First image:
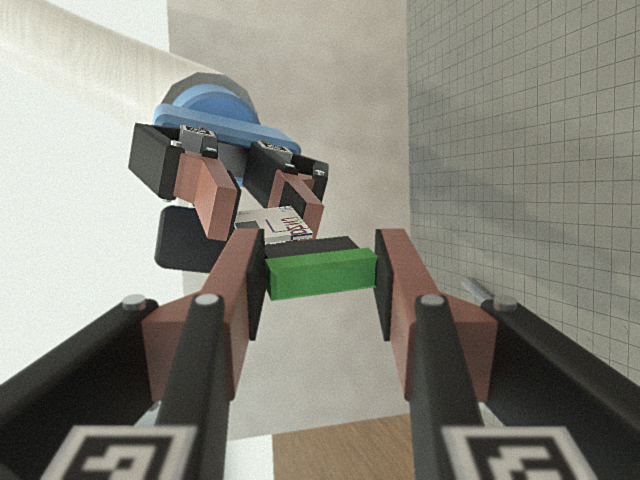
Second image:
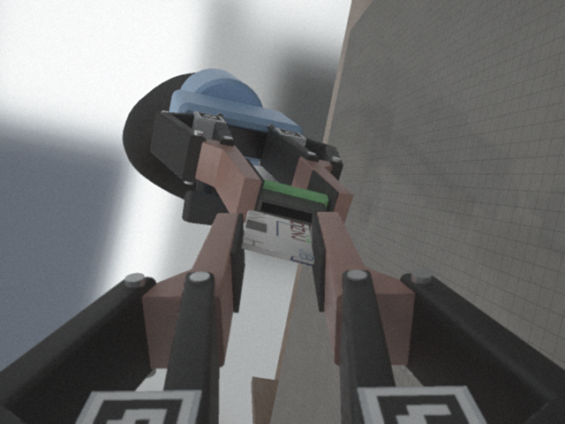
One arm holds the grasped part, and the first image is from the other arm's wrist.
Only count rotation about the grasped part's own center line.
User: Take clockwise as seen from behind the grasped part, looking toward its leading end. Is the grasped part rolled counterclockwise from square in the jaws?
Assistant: no

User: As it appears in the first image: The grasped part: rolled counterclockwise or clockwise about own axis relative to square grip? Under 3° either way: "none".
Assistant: counterclockwise

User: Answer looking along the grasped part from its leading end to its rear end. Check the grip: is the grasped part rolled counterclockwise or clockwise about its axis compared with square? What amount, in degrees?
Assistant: counterclockwise, 16°

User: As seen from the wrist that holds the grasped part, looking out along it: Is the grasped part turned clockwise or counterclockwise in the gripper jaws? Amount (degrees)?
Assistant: clockwise, 16°
